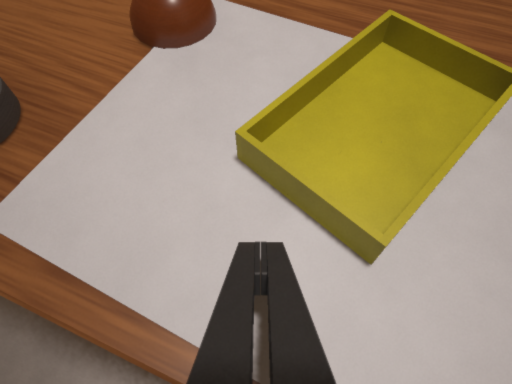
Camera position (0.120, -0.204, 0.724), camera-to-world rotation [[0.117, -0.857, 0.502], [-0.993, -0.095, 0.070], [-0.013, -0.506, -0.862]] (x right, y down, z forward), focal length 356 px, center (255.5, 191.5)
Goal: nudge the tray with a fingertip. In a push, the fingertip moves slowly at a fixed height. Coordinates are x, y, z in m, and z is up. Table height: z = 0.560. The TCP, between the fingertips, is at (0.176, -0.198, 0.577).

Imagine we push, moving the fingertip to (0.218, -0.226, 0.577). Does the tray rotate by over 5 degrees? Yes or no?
No
